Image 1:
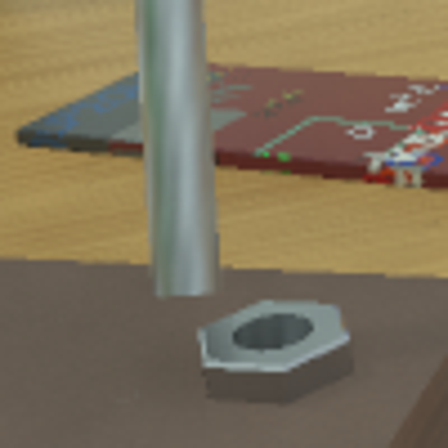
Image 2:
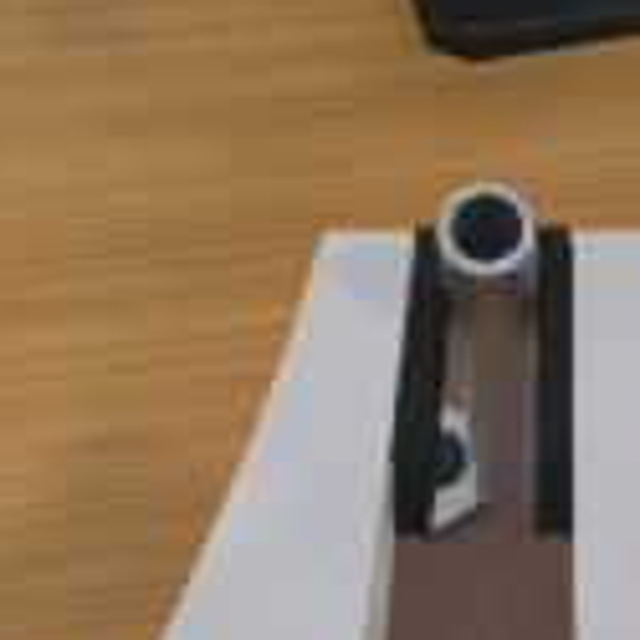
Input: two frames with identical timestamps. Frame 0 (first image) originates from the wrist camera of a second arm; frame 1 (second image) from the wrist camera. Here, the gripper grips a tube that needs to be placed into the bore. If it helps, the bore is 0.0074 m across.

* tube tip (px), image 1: (187, 292)
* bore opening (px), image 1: (272, 331)
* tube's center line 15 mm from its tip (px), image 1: (177, 131)
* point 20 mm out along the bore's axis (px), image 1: (243, 125)
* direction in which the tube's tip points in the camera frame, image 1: [0.07, 1.00, -0.01]
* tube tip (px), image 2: (509, 480)
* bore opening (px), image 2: (429, 458)
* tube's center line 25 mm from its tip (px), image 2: (503, 412)
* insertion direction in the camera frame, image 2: [-0.06, 0.63, 0.77]
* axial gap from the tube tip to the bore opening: 3.1 mm
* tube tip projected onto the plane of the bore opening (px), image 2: (507, 497)
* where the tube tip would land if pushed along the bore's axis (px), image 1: (192, 322)
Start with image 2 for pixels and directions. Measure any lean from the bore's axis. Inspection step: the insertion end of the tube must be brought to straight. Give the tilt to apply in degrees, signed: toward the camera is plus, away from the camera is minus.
19°
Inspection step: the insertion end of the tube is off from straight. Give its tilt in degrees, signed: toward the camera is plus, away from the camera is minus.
-19°
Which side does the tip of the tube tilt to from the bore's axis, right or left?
right
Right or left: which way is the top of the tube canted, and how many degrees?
Left, 3 degrees
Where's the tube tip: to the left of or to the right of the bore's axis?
right
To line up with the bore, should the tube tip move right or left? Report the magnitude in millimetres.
left, 7.6 mm
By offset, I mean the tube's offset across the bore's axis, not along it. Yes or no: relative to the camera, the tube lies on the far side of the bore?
No
